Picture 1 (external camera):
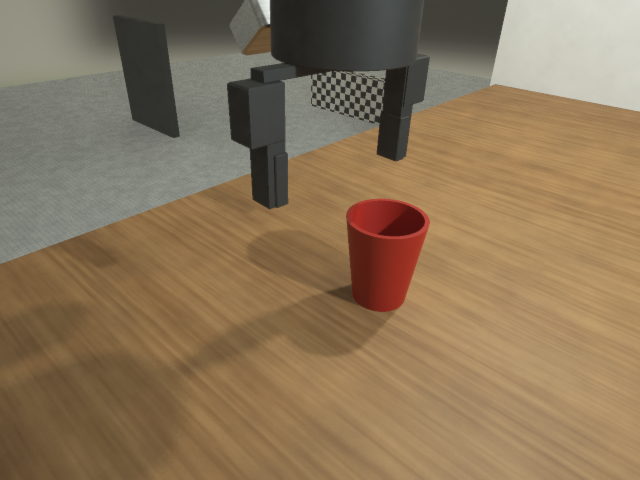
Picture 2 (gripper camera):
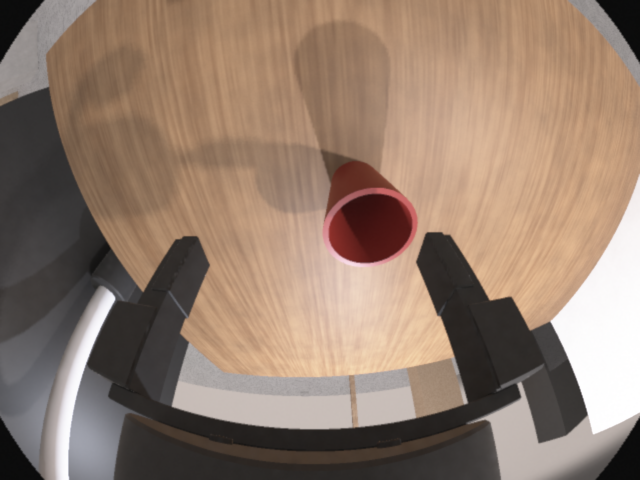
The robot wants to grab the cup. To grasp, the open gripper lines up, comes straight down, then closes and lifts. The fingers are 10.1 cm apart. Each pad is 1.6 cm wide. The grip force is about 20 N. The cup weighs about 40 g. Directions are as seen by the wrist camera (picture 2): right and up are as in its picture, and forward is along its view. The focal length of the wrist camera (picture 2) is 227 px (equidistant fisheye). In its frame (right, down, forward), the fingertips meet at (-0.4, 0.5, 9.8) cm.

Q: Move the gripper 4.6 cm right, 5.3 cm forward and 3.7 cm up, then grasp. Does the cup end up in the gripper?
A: Yes

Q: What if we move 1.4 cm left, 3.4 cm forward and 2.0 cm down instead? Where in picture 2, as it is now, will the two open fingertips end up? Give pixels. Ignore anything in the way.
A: (212, 279) and (373, 279)

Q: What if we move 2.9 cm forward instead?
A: (228, 249) and (399, 246)

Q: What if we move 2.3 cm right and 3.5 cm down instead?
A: (253, 325) and (455, 314)

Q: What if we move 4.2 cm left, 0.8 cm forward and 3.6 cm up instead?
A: (154, 187) and (328, 172)

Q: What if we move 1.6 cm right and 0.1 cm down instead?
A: (234, 254) and (447, 249)

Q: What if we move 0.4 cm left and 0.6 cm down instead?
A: (198, 264) and (412, 262)

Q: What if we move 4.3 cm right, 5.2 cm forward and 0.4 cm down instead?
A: (302, 254) and (441, 251)

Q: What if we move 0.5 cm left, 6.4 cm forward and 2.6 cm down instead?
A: (240, 281) and (376, 279)
